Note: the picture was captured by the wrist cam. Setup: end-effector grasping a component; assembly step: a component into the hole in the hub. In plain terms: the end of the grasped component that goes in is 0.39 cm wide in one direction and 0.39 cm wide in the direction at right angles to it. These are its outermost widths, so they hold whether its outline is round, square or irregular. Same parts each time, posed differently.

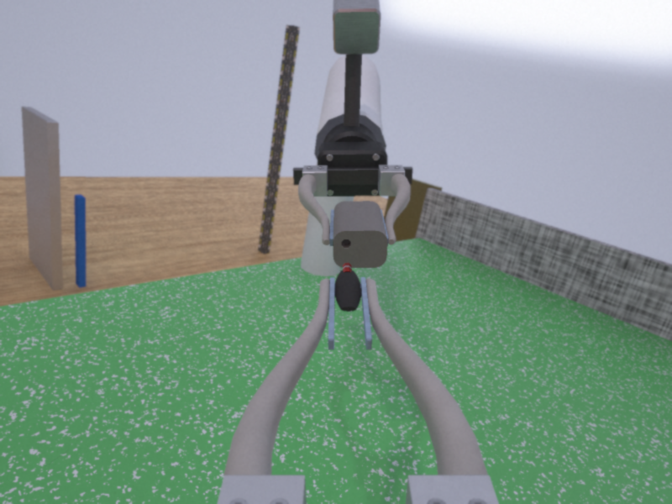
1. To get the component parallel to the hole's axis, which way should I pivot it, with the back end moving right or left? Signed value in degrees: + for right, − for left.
0
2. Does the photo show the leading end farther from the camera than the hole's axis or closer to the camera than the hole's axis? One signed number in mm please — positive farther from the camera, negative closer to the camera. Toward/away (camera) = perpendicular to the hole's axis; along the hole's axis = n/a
0.0
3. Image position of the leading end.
(347, 266)
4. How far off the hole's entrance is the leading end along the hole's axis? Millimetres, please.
23.2 mm

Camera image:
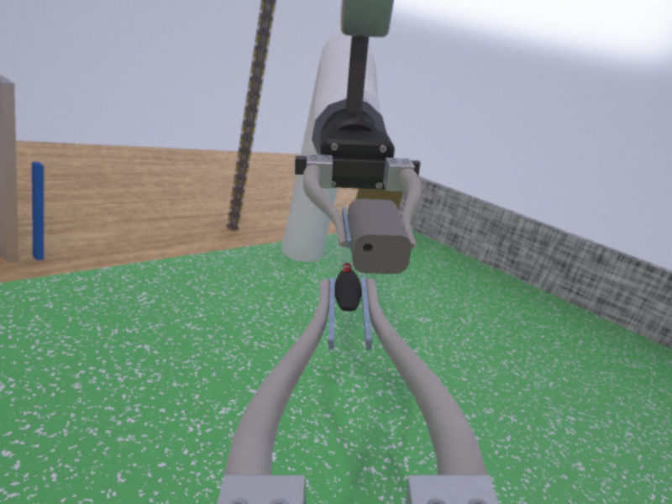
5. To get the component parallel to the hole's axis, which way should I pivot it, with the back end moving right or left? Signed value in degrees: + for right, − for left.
+2
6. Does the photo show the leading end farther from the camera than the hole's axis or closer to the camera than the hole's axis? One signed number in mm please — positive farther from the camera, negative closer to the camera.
+2.1
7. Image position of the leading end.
(347, 266)
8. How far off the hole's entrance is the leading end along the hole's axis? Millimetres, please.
9.2 mm

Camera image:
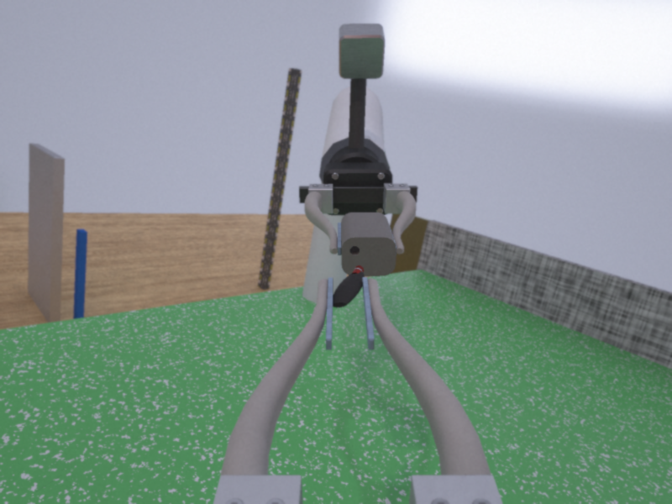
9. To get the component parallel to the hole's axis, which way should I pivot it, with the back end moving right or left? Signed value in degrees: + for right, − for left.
+15
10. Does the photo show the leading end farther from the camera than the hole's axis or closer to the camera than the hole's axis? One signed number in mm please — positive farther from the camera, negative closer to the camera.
+0.5
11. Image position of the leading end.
(359, 269)
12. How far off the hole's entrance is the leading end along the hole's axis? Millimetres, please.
21.4 mm

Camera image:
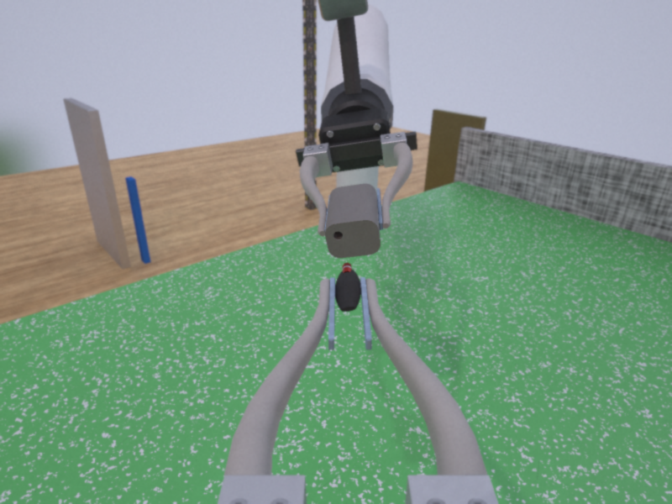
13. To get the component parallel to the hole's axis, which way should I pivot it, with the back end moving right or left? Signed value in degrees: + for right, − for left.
-2
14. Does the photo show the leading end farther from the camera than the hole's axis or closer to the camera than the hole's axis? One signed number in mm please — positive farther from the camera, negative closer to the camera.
-1.1
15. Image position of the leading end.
(347, 266)
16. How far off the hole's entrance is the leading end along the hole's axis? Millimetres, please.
27.2 mm

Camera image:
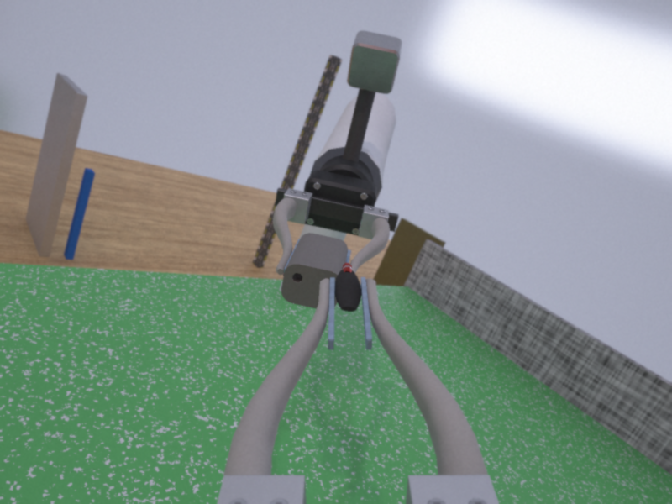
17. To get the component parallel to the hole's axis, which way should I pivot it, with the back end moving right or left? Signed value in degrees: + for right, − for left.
-6
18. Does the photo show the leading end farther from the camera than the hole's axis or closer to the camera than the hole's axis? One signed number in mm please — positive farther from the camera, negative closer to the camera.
-12.5
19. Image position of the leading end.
(347, 266)
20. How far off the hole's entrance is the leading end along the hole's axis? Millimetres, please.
0.4 mm

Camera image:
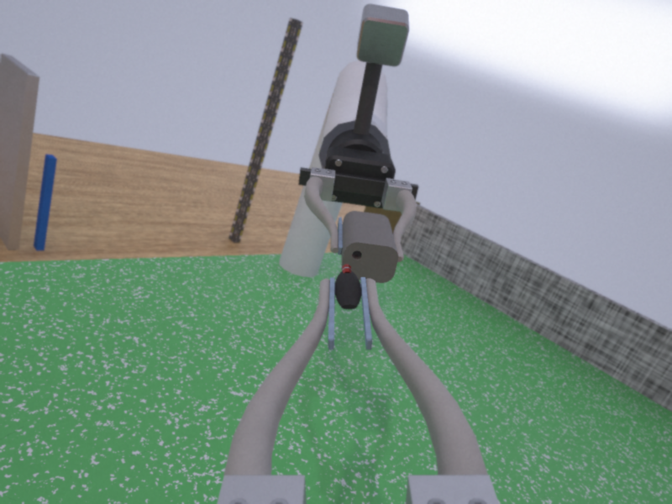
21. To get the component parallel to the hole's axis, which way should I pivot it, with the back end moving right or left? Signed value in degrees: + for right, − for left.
-1
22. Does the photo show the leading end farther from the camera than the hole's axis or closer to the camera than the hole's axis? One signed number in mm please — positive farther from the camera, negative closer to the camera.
-3.7
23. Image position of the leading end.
(346, 268)
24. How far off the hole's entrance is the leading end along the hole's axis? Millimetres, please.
19.0 mm

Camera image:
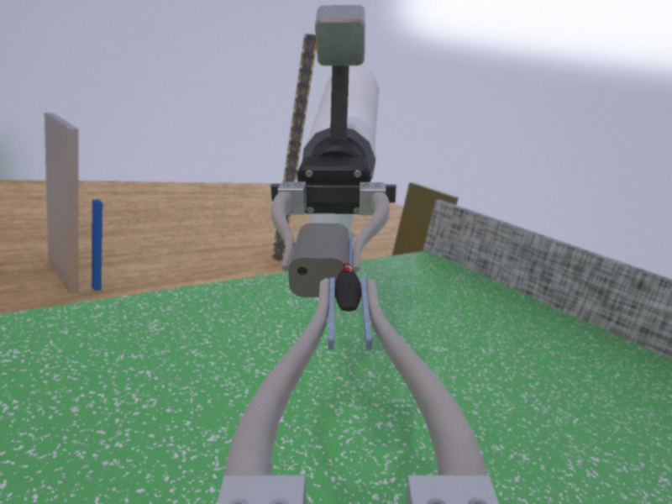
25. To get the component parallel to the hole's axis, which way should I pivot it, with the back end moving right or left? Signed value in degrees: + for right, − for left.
-3
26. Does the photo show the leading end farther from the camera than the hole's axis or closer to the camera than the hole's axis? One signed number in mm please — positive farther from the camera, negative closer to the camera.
-7.0
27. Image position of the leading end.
(347, 266)
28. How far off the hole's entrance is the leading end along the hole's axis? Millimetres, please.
2.0 mm

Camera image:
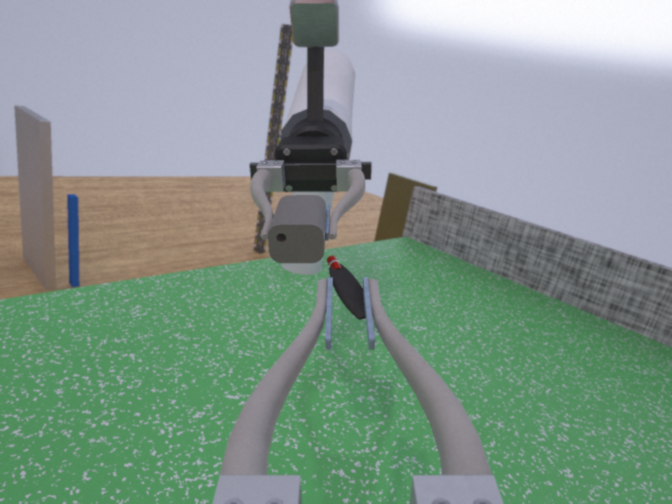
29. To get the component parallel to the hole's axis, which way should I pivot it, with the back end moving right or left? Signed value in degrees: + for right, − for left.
-27
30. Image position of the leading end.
(330, 258)
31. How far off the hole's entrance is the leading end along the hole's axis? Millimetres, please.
20.0 mm
